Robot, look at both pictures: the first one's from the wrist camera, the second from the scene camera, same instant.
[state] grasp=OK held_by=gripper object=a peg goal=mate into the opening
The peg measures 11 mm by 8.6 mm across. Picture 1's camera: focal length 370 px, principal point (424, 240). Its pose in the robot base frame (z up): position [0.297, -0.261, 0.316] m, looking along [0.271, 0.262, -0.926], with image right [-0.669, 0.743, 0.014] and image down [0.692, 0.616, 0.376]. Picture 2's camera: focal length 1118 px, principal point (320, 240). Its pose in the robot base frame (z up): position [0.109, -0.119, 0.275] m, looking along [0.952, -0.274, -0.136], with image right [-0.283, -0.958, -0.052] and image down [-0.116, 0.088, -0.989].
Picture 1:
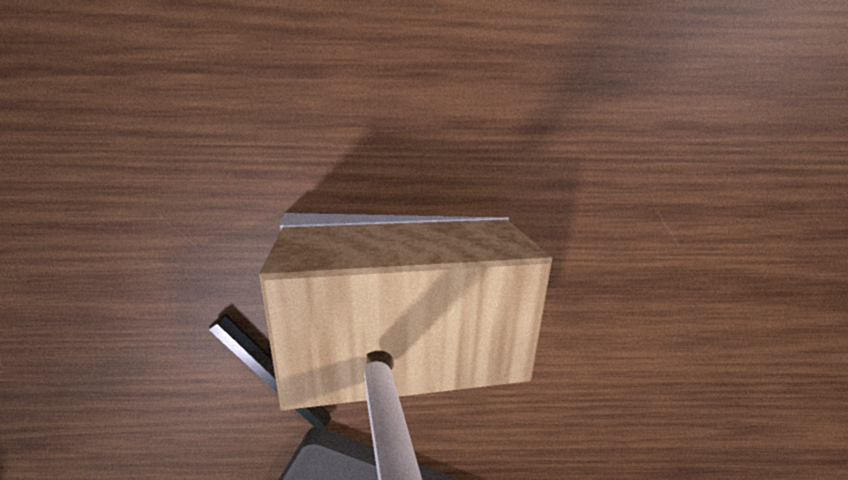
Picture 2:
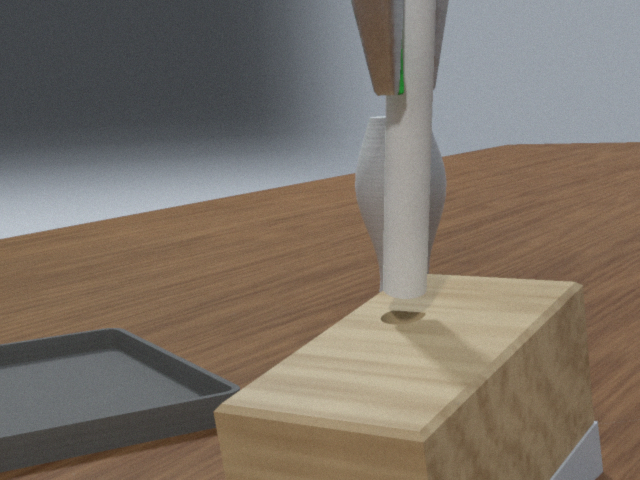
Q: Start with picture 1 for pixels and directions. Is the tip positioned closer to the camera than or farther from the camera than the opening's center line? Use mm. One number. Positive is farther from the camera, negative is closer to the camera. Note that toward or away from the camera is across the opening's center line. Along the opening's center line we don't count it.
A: -1
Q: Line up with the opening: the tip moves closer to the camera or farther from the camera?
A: farther
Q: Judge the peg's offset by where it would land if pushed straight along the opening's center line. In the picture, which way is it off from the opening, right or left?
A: left
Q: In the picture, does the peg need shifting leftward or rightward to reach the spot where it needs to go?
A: It needs shifting rightward.
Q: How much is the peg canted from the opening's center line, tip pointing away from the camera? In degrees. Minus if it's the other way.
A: 10.6
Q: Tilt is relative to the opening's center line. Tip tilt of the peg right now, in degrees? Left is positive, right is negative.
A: +3.6°
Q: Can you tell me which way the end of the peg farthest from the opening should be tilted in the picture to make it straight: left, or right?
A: Left
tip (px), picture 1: (374, 377)
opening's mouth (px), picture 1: (376, 364)
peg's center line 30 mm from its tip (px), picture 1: (388, 446)
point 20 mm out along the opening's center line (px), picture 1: (381, 412)
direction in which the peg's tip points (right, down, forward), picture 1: [-0.23, -0.19, 0.95]
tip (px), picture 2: (404, 288)
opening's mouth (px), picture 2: (403, 316)
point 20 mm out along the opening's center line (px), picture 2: (393, 240)
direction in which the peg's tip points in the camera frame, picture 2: [0.01, 0.91, 0.41]
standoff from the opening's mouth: 7 mm
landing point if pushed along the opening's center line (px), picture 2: (408, 314)
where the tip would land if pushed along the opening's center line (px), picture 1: (373, 362)
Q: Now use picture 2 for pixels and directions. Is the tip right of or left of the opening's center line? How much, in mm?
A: right, 1 mm
